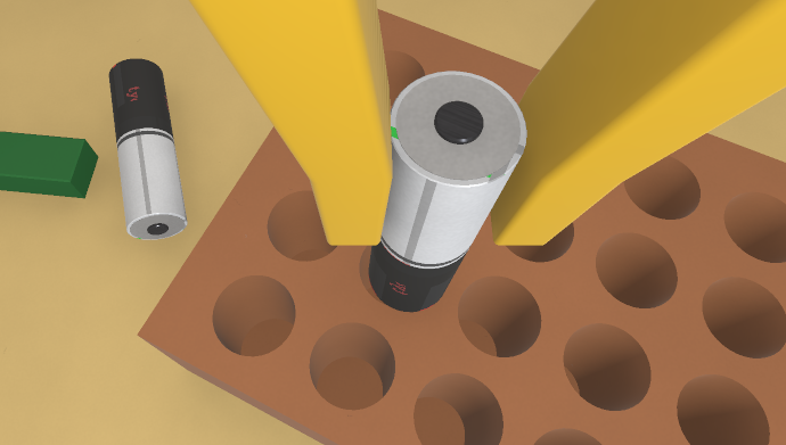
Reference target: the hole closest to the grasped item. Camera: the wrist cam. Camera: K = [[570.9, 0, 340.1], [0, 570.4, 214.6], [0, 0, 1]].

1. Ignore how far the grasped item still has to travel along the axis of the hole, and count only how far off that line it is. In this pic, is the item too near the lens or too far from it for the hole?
Too near
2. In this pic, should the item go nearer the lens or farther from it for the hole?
Farther
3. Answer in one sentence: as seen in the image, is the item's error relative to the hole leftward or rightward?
Its error is rightward.
